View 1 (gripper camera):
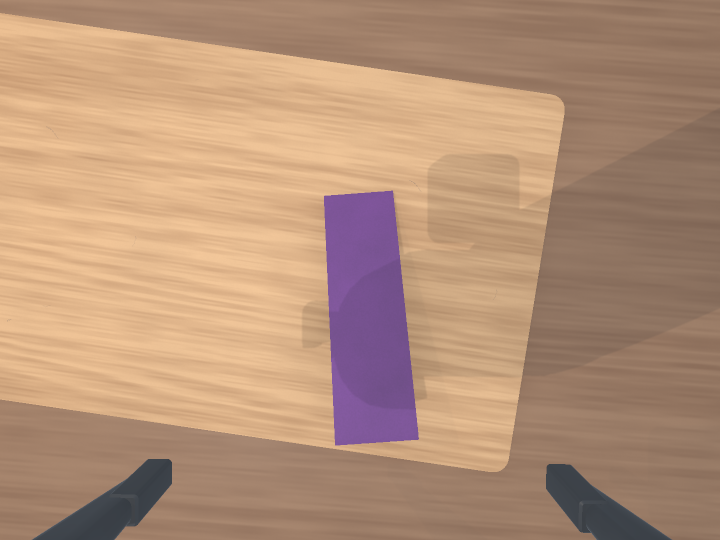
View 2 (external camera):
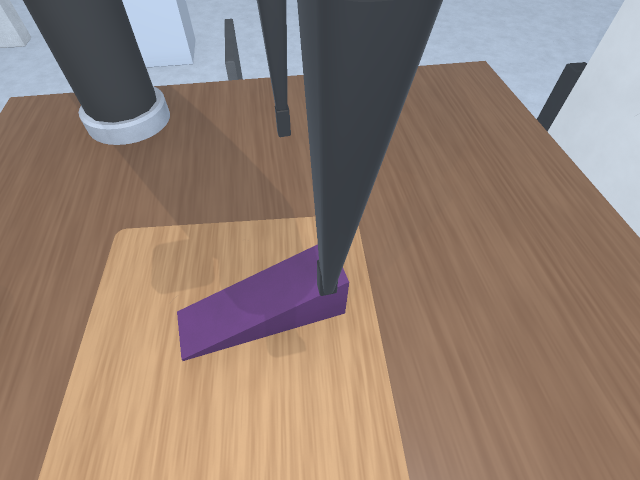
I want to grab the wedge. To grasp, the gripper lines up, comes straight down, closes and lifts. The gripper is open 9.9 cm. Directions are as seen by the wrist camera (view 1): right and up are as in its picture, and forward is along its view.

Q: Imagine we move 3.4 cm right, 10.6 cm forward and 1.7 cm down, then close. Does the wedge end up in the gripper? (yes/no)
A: no
